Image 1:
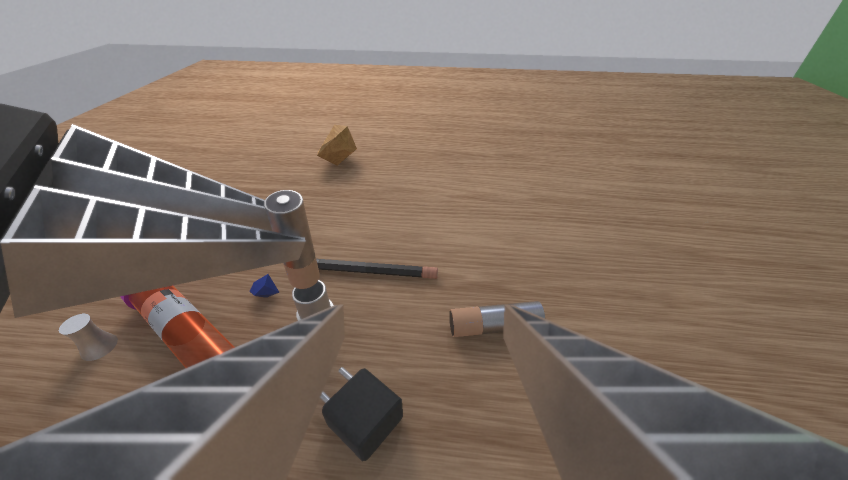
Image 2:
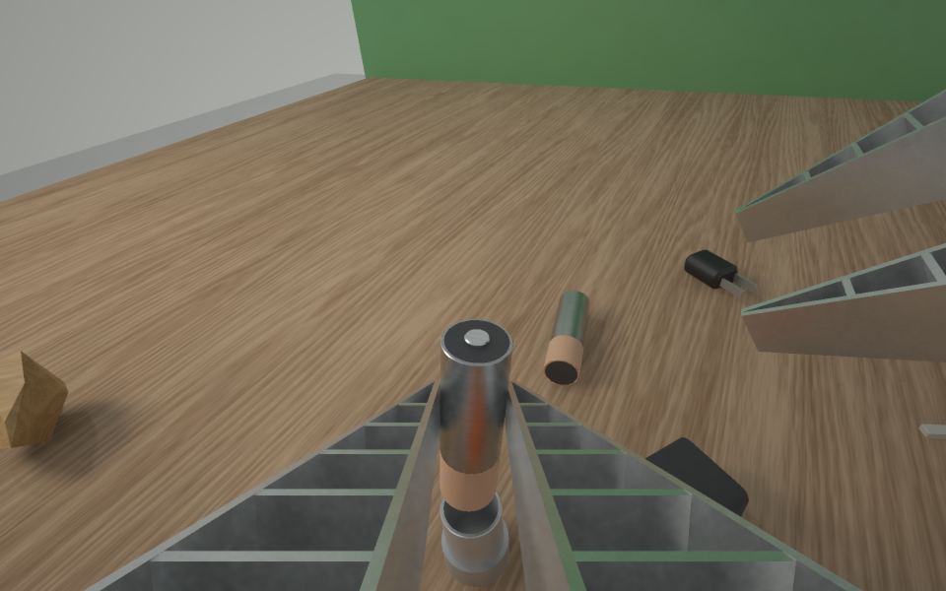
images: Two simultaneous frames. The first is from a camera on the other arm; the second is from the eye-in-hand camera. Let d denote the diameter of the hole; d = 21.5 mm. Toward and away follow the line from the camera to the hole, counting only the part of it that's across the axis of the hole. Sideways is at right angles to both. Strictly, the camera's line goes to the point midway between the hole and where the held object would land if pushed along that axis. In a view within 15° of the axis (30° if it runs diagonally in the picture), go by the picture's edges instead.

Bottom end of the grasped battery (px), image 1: (304, 277)
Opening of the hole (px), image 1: (308, 290)
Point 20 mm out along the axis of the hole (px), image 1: (302, 271)
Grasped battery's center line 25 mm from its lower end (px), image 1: (298, 253)
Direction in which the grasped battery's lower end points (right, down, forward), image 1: [-0.07, 0.70, 0.71]
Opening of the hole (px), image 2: (471, 506)
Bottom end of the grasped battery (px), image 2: (468, 485)
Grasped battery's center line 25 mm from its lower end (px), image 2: (470, 441)
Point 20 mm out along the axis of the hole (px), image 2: (467, 476)
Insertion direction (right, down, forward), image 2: [0.07, 0.81, 0.58]
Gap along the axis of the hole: 14.4 mm
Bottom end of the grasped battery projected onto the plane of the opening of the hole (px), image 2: (470, 506)
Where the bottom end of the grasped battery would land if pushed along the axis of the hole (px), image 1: (308, 290)
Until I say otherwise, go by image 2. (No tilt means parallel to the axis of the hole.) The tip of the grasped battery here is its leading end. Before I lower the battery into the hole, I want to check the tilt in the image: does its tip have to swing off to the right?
Yes
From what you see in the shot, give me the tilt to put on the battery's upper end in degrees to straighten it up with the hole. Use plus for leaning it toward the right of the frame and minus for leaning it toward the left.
-6°
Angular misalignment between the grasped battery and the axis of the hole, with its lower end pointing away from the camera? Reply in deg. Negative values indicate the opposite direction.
-1
